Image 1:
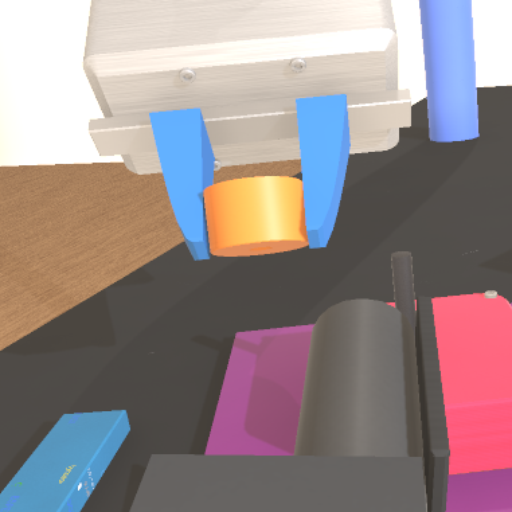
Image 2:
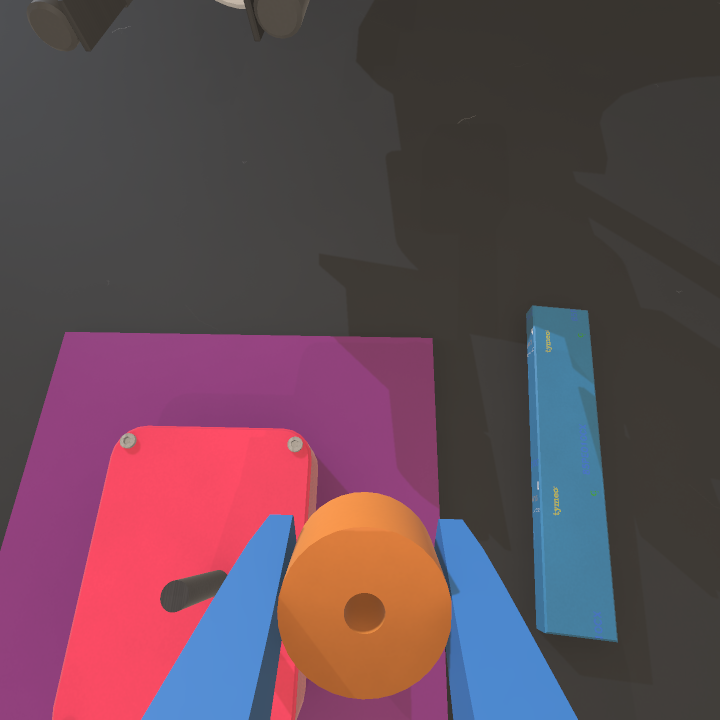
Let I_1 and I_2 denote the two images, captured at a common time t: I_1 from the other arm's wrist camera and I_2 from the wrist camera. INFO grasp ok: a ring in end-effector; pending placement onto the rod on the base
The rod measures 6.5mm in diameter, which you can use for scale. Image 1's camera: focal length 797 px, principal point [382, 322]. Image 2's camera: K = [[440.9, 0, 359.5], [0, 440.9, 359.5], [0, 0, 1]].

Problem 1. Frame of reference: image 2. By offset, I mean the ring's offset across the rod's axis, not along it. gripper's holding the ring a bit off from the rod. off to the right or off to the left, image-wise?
to the right

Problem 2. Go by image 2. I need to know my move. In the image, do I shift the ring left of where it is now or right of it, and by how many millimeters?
Left of it, 43.0 mm

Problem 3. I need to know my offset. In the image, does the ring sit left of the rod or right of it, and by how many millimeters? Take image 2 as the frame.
Right of it, 43.0 mm

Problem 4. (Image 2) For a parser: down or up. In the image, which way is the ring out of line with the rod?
up

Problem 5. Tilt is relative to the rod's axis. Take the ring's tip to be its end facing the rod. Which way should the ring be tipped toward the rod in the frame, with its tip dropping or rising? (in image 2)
dropping

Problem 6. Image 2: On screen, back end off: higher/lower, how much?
Lower, 23°
